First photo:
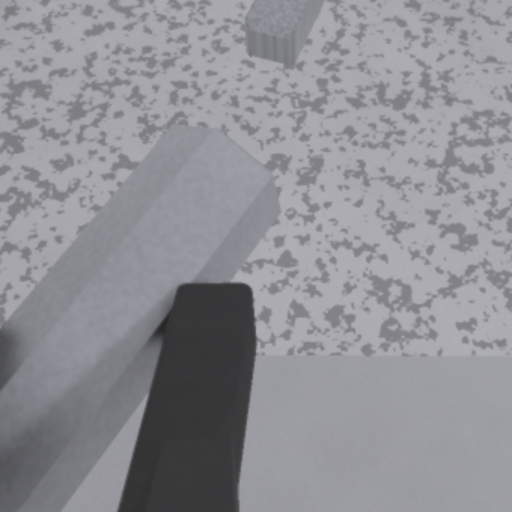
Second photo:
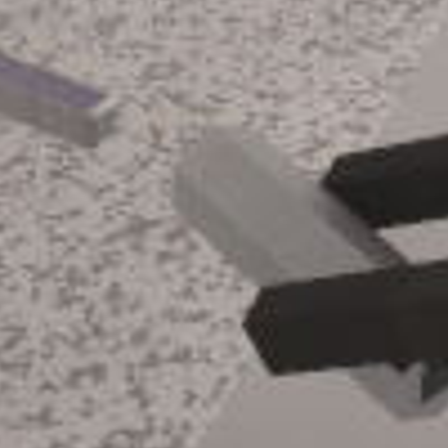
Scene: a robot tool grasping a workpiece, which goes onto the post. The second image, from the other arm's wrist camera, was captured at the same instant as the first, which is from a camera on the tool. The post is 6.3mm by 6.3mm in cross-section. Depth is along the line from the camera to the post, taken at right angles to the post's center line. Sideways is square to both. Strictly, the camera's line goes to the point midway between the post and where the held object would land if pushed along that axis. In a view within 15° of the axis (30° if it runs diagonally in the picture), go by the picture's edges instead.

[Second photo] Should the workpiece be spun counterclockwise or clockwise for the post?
Clockwise
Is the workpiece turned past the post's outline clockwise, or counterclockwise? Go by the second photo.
counterclockwise
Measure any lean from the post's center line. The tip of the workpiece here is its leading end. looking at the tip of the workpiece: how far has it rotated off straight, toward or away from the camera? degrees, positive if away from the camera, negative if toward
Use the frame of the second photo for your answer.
+5.9°
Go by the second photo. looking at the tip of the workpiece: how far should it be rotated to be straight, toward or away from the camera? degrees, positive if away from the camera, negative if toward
-5.9°
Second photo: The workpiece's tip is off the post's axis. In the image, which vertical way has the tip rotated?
Up
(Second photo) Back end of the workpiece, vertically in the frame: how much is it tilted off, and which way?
15.7°, down
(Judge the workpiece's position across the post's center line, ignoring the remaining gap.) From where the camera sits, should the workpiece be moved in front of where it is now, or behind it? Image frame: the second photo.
in front
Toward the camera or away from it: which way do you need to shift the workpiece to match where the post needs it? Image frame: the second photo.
Toward
